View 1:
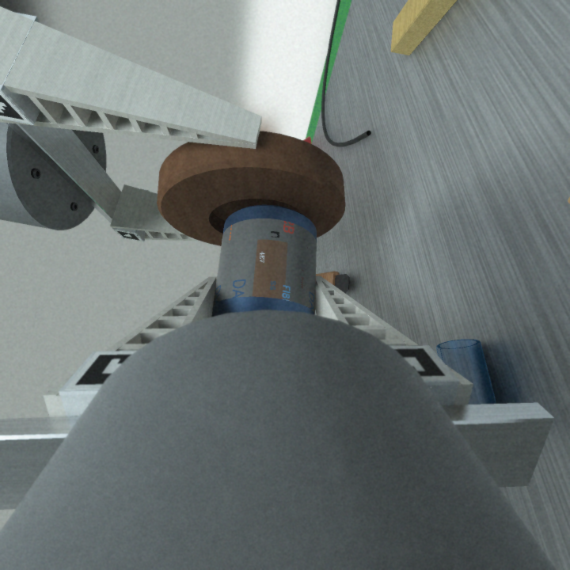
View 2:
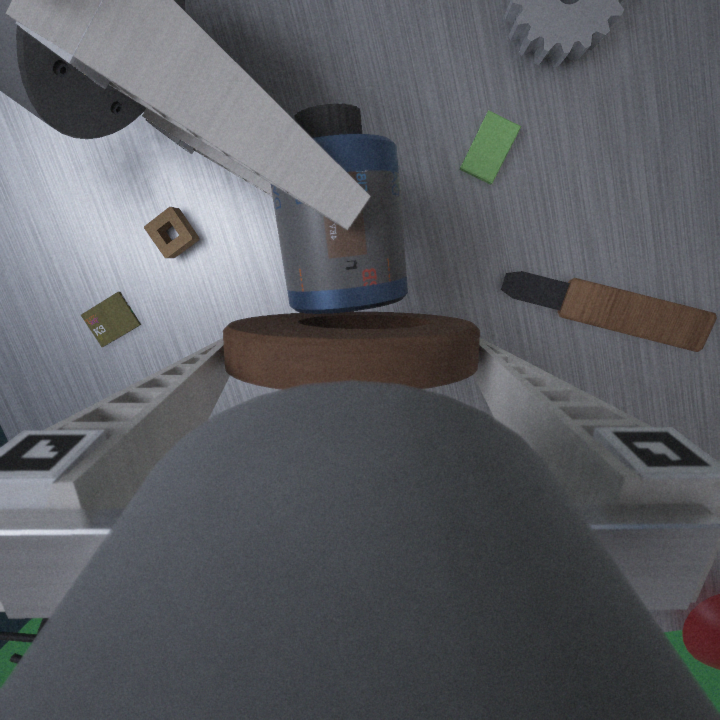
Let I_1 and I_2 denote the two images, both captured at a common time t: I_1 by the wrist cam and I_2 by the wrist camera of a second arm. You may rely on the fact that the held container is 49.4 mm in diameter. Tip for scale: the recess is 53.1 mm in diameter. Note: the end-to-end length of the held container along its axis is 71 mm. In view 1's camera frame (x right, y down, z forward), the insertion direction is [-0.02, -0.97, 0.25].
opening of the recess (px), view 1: [257, 222]
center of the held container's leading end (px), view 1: [270, 229]
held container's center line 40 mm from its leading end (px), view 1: [265, 299]
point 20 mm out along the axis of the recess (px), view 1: [257, 256]
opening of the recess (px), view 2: [363, 320]
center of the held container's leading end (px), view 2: [349, 302]
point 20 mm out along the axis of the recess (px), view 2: [364, 270]
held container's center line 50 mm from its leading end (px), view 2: [334, 174]
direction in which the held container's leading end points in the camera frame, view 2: [0.11, 0.95, 0.28]
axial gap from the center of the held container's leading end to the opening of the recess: 6.9 mm
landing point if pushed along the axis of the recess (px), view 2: [349, 319]
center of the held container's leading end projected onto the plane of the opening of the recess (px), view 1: [270, 217]
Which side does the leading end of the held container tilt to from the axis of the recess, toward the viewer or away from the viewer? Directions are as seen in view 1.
away
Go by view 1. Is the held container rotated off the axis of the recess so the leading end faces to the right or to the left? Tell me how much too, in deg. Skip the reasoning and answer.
right, 4.9°
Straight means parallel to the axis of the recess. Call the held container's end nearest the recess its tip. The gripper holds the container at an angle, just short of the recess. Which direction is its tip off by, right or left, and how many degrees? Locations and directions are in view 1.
Right, 4.9 degrees
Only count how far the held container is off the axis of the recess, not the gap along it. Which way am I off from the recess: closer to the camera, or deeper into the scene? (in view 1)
Closer to the camera.
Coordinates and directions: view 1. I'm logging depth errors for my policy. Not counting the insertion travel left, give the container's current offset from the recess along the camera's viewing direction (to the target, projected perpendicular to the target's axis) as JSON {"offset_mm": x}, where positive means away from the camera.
{"offset_mm": -6.0}
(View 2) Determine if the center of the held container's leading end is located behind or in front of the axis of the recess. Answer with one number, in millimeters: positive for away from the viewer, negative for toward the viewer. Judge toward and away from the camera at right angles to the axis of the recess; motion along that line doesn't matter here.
7.3
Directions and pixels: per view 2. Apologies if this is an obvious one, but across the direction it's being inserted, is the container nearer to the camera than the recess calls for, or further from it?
further
